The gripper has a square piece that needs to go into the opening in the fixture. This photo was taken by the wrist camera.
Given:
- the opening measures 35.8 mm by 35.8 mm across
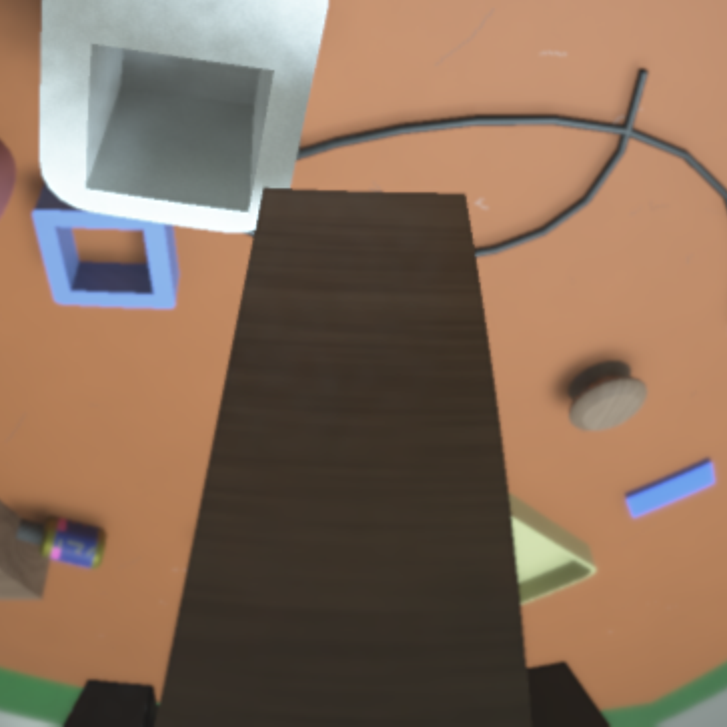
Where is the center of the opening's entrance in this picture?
[173, 133]
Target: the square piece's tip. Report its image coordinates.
[360, 266]
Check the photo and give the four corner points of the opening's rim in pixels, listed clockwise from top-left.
[91, 43], [274, 70], [248, 212], [85, 188]
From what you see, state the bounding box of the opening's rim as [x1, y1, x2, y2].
[85, 43, 274, 212]
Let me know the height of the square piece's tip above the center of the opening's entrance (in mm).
28 mm
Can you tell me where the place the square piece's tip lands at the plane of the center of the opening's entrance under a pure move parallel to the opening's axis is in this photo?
[349, 176]
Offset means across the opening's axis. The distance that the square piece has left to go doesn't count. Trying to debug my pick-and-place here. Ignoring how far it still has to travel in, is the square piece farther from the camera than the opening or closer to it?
Farther
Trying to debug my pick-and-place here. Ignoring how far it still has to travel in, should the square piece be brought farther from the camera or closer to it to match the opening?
Closer
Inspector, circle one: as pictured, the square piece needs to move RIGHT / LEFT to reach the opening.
Left
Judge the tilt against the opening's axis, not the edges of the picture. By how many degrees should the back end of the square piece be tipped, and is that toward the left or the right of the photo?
6°, toward the right.
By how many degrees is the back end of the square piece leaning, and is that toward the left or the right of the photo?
6°, toward the left.
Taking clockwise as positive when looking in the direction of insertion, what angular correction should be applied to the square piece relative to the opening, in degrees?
10°
